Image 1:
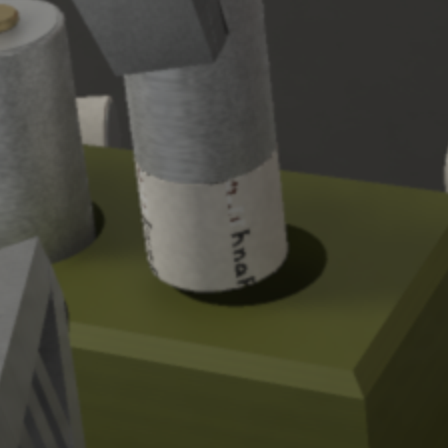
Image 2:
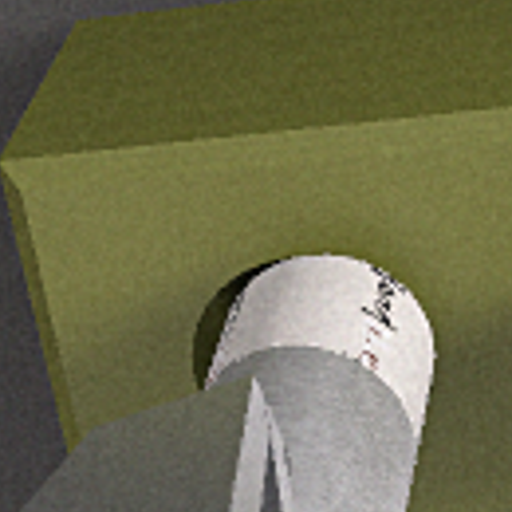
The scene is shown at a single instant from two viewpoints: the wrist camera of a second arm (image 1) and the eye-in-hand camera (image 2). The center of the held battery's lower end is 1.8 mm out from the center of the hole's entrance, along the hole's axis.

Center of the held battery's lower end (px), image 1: (218, 256)
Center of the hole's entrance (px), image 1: (246, 262)
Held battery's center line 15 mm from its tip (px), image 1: (203, 128)
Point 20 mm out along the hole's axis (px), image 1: (227, 92)
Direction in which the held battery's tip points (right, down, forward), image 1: [0.13, 0.89, 0.44]
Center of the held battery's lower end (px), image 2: (329, 345)
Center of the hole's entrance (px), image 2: (311, 365)
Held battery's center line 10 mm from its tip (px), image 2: (309, 421)
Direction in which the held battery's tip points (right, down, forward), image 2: [0.16, -0.40, 0.90]
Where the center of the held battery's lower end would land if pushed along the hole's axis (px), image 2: (333, 332)
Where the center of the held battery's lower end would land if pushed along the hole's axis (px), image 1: (219, 271)
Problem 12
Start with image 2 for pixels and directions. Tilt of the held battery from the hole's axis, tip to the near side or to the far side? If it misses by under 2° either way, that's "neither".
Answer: neither
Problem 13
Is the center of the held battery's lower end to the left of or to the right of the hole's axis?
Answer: Right
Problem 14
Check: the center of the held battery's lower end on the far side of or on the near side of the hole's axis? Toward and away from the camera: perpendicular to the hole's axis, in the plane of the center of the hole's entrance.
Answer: Near side
